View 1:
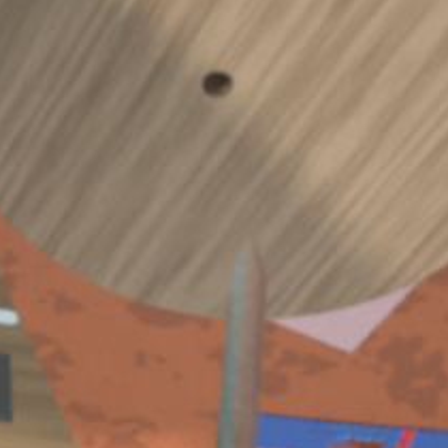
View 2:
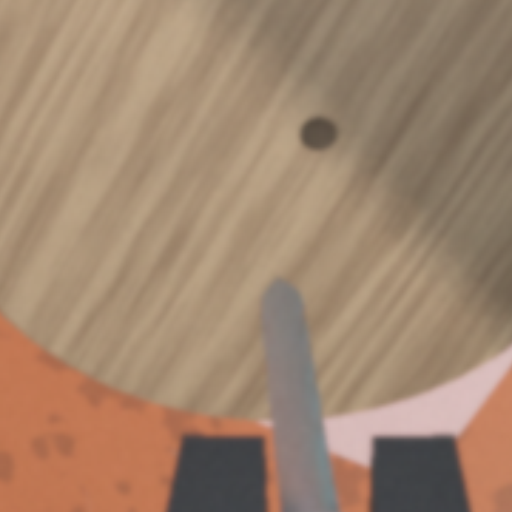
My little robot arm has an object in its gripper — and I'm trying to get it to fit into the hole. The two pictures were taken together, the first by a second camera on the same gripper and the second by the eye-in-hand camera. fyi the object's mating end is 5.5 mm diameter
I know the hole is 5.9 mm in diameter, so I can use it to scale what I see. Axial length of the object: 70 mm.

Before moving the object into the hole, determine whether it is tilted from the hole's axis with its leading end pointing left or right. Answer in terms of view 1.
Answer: right

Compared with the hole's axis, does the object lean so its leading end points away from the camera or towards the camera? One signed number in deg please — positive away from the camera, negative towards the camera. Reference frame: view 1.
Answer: -10

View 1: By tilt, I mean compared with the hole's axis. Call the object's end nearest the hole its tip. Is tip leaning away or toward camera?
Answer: toward
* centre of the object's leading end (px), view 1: (251, 237)
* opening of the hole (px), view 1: (217, 84)
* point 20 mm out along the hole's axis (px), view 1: (213, 149)
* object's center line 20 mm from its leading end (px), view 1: (243, 345)
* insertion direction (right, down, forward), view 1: [0.04, -0.58, 0.82]
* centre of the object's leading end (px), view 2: (278, 279)
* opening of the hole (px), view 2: (318, 134)
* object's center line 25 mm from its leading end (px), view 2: (289, 360)
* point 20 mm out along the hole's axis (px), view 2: (323, 196)
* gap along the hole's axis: 42.2 mm
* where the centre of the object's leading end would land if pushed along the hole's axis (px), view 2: (274, 134)
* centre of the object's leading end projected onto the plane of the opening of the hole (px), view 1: (254, 85)

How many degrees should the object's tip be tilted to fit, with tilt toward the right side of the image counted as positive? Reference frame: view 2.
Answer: 3°
